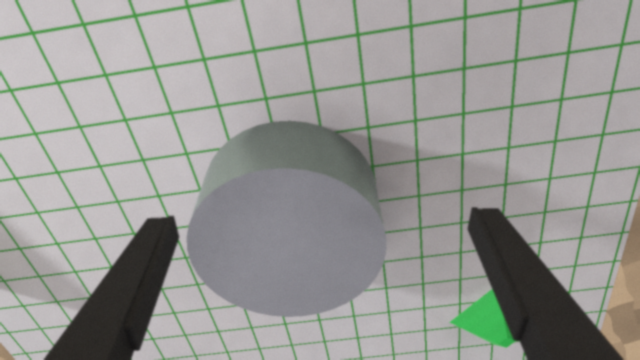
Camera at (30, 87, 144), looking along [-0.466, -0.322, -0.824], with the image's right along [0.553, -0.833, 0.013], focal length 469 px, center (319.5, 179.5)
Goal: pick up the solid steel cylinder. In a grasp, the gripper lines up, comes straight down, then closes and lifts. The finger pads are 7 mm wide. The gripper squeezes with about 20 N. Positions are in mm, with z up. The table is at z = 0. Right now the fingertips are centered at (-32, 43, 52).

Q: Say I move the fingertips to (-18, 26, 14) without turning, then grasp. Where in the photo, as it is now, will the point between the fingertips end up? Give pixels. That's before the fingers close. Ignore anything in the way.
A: (392, 138)

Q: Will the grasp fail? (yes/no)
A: yes

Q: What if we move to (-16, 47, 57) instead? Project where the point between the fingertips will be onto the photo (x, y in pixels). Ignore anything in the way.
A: (350, 182)

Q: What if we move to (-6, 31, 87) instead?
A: (469, 281)
